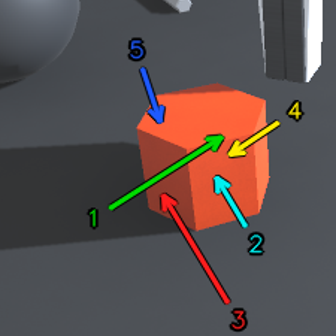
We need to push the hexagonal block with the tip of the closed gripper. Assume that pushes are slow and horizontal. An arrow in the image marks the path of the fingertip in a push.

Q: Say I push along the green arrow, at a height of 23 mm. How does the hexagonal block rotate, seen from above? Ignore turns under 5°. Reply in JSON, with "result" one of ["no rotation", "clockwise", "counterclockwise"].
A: {"result": "counterclockwise"}
